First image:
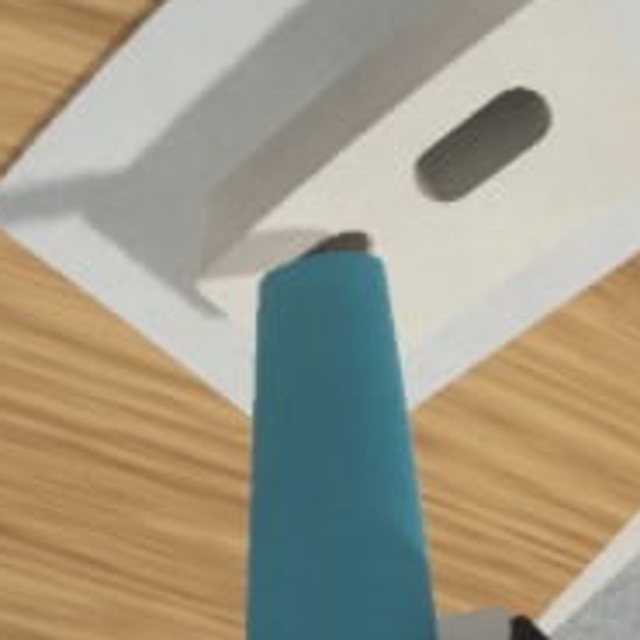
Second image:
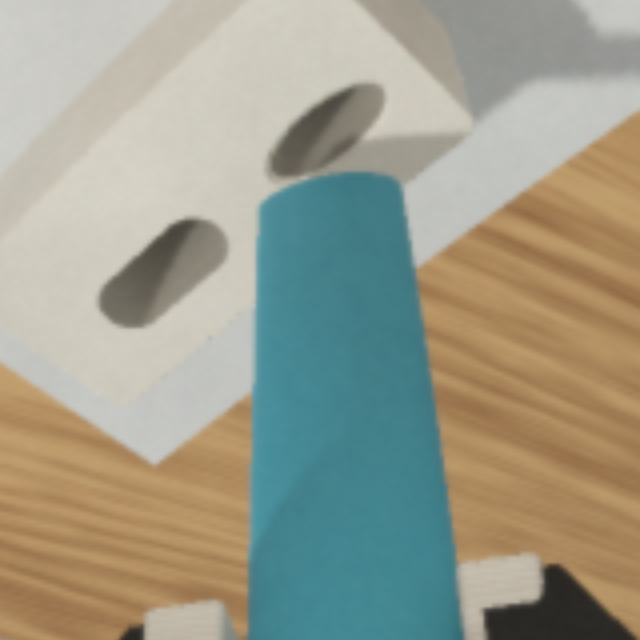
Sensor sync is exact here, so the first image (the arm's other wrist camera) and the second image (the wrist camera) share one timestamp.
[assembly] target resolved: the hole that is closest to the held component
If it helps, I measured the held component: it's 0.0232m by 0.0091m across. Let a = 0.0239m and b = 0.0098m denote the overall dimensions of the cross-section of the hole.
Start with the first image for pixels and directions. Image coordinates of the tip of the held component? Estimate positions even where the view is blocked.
(320, 272)
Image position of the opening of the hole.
(319, 274)
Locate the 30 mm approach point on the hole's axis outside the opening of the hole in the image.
(323, 362)
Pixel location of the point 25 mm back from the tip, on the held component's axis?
(325, 349)
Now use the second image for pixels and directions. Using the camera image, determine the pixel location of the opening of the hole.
(327, 134)
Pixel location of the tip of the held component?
(329, 195)
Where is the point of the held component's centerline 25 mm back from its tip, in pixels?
(335, 285)
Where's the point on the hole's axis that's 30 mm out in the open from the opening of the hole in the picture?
(334, 232)
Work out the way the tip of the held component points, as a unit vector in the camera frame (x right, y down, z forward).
[0.00, -0.77, 0.63]
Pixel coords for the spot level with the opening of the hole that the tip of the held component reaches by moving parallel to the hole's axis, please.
(327, 165)
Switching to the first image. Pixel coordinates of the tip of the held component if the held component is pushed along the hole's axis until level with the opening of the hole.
(319, 247)
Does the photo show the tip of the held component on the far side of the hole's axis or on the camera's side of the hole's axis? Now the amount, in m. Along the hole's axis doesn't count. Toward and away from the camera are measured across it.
0.0059 m to the camera's side
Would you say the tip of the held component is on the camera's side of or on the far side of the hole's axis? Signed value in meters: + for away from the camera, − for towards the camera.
-0.0059
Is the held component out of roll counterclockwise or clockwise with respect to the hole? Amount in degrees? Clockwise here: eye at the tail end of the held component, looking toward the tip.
31 degrees clockwise
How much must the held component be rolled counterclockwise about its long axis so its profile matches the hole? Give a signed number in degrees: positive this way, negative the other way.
31
